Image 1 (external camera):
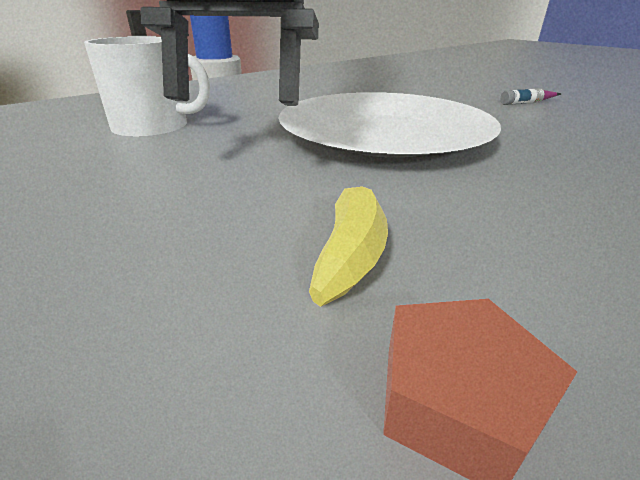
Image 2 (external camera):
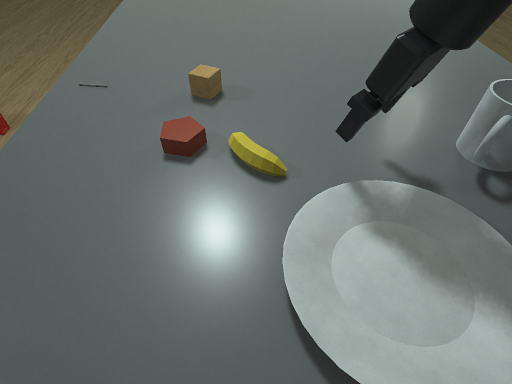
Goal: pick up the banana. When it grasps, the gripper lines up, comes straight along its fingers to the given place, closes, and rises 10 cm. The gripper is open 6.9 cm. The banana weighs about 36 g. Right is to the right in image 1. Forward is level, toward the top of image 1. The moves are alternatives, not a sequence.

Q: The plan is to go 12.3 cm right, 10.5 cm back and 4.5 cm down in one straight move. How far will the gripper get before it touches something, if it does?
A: About 14.3 cm

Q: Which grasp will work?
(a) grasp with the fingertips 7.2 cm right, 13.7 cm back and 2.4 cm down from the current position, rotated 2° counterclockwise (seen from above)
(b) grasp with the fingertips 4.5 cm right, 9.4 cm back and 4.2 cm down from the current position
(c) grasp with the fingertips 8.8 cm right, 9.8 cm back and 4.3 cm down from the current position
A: (c)

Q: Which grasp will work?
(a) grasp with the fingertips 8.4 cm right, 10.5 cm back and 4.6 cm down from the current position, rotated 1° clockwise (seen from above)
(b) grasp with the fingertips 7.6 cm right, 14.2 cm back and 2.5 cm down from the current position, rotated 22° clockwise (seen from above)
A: (a)

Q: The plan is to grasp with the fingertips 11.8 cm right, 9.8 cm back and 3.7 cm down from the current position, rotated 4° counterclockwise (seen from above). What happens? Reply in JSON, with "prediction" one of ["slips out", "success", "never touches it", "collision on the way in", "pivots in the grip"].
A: {"prediction": "collision on the way in"}

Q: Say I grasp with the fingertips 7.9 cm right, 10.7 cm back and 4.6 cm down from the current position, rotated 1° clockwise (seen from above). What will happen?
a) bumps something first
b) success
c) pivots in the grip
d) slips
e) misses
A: b

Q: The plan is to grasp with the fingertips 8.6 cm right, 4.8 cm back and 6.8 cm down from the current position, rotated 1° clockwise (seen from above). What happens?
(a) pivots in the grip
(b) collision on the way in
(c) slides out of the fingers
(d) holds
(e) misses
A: b
